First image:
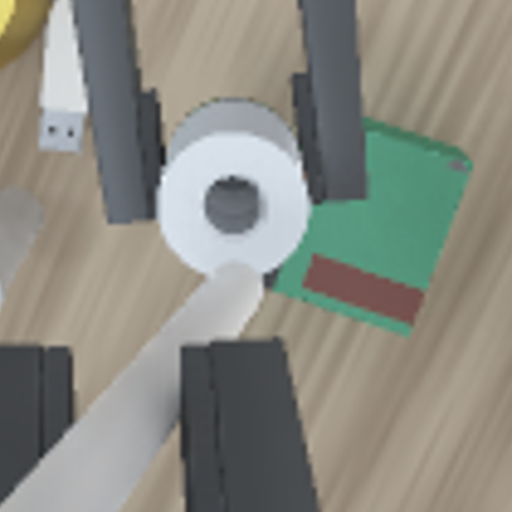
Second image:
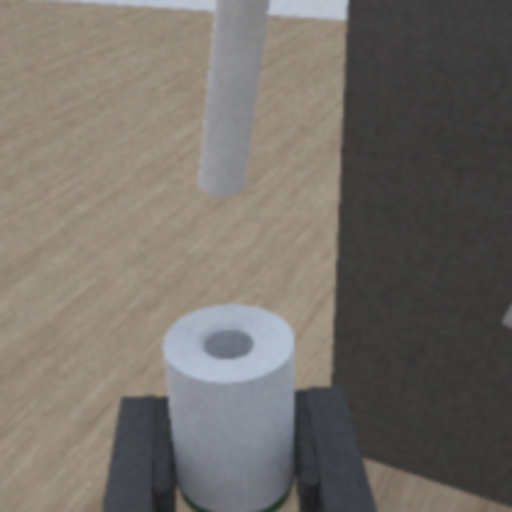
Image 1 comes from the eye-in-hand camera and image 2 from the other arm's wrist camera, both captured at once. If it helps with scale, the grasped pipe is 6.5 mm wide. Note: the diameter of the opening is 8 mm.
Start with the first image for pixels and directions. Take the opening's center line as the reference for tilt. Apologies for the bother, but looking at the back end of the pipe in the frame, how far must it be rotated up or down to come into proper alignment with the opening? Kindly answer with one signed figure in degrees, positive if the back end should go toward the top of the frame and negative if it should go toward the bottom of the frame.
-4°
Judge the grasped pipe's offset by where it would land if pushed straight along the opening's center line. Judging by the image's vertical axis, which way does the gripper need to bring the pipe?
Up
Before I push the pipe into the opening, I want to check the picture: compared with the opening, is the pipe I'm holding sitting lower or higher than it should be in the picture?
lower
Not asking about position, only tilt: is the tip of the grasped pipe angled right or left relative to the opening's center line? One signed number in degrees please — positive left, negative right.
-9
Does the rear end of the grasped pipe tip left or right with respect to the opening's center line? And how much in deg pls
left, 9°
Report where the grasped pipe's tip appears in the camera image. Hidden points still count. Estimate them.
(235,288)
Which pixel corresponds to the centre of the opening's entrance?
(232,206)
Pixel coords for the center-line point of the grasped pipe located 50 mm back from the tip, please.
(138,411)
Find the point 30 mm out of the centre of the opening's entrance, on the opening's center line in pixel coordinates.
(232,269)
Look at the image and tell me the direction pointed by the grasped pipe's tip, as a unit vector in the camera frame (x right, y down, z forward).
[0.27, -0.07, 0.96]
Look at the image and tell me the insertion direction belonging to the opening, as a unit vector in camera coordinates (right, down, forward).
[0.11, -0.15, 0.98]
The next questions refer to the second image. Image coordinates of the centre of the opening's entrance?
(228,340)
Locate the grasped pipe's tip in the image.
(220,184)
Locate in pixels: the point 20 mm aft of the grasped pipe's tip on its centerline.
(237,43)
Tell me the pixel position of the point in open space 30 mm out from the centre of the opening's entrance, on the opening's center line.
(218,155)
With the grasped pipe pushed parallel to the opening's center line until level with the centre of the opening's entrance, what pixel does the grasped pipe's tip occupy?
(228,325)
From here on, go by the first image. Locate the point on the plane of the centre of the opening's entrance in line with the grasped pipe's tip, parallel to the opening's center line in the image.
(235,236)
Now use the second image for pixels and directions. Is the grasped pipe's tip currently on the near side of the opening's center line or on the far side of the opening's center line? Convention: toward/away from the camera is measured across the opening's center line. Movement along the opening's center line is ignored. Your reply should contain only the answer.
far side
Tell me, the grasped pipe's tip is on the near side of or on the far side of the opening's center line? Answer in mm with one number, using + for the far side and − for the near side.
4.0
